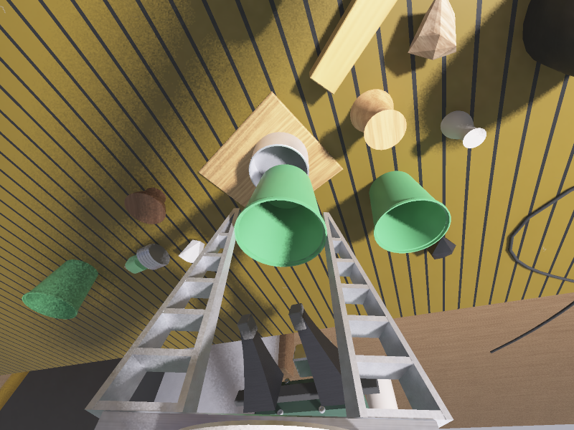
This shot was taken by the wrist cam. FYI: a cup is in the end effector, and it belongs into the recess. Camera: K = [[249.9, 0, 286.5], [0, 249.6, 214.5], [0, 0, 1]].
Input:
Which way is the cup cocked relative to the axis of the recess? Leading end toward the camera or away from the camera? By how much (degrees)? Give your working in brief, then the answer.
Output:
If it were straight, the cup would be seen about 33° from end-on
It's seen about 33° from end-on
Its tail end leans 33 - 33 = 0°
So: 0 deg

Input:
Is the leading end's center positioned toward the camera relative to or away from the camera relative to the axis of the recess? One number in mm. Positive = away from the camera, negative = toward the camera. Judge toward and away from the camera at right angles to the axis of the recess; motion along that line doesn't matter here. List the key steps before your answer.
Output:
Leading end at (285, 188), recess at (278, 173)
Gap along the axis ≈ 11.5 mm
Pushed straight in, it lands at (286, 180)
Its miss has a component of 6.7 px away from the camera
Scale that way ≈ 1.03 px/mm
Offset = 6.7 / 1.03 = 6.5 mm
So: 6.5

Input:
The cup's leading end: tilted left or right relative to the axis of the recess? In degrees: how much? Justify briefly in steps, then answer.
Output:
Leading end at (285, 188)
50 mm back along its center line: (281, 229)
If it were straight, that would be at (282, 229)
The difference has a component of 1.1 px left
At about 1.52 px/mm, that's 1.1 / 1.52 = 0.7 mm
Its tail end leans asin(0.7 / 50) = 1° that way, so its leading end points right
So: 1 deg right

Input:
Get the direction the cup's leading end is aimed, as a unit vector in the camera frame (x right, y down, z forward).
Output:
[0.05, -0.63, 0.78]

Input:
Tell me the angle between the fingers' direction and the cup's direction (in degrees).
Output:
2

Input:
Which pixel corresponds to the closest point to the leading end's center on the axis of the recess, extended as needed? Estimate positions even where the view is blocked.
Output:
(277, 180)
